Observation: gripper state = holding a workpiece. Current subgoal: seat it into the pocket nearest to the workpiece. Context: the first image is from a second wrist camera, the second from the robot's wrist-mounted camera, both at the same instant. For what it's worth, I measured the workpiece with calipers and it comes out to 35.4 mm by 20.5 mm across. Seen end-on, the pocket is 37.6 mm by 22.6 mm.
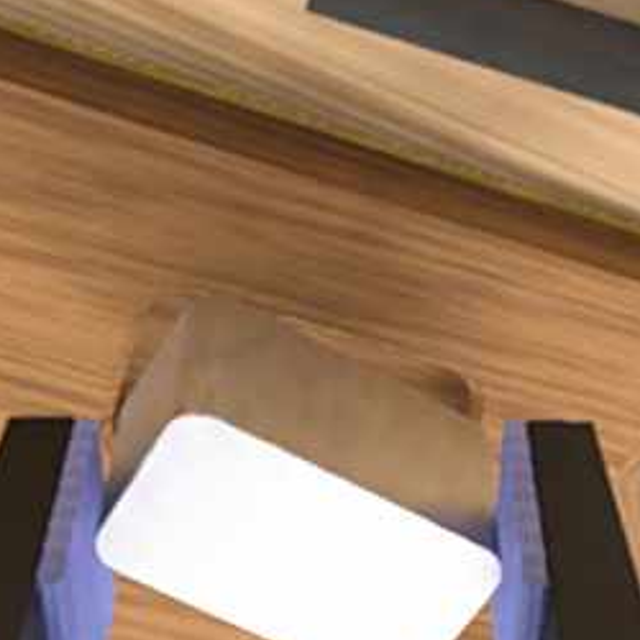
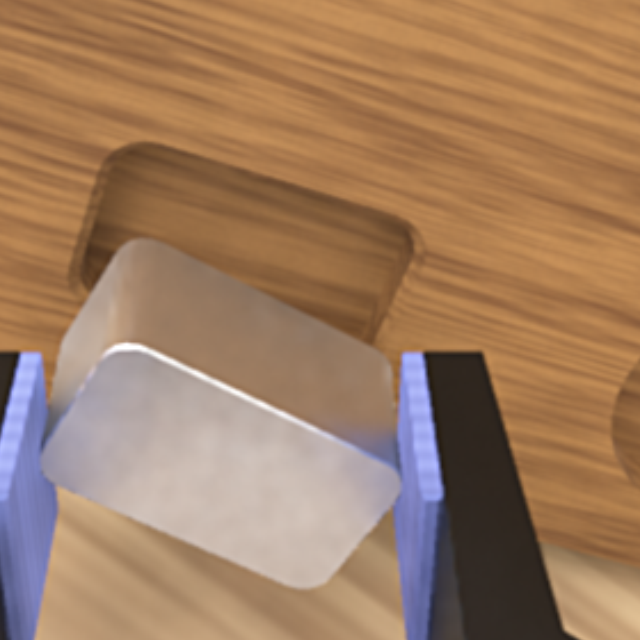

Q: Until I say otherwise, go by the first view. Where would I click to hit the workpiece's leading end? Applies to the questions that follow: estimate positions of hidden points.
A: (306, 430)
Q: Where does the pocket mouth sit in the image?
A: (290, 418)
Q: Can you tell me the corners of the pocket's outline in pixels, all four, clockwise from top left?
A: (153, 287), (485, 385), (412, 536), (100, 451)
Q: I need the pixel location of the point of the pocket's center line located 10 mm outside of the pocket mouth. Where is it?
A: (287, 472)
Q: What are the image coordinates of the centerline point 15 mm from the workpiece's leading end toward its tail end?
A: (302, 520)
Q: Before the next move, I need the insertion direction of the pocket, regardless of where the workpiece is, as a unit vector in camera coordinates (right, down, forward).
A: [0.00, -0.57, 0.82]
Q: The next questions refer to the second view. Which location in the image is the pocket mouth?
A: (245, 268)
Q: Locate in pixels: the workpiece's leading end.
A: (226, 359)
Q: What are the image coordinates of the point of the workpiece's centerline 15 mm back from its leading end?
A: (223, 440)
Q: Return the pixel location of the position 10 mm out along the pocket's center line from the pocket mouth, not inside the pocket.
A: (244, 314)
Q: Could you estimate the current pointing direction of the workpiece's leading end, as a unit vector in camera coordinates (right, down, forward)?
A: [0.00, -0.57, 0.82]
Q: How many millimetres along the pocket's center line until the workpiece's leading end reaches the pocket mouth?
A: 10.5 mm
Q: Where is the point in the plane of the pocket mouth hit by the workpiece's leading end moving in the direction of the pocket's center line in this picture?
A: (229, 309)
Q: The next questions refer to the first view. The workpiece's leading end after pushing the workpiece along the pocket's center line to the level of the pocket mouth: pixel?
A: (308, 374)
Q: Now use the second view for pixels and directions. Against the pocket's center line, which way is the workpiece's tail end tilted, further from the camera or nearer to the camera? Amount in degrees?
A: 0°
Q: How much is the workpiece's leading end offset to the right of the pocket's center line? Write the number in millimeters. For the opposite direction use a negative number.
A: -1.8
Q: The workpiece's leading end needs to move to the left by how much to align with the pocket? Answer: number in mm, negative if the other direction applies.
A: -1.8
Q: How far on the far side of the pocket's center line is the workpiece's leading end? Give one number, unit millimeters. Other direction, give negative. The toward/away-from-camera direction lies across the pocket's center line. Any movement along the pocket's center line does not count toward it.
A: 6.1
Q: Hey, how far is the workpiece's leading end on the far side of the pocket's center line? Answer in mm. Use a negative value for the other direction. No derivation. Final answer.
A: 6.1
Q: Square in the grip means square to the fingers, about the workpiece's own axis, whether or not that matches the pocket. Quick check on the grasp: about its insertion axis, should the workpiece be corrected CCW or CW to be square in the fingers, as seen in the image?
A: CCW
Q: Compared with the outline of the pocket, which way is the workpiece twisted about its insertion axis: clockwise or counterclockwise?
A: It's twisted clockwise.
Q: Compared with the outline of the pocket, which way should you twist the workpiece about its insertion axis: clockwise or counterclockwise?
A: Twist it counterclockwise.
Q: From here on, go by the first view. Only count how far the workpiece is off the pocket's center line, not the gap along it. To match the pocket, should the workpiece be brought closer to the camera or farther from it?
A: Farther
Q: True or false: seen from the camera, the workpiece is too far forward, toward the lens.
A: True
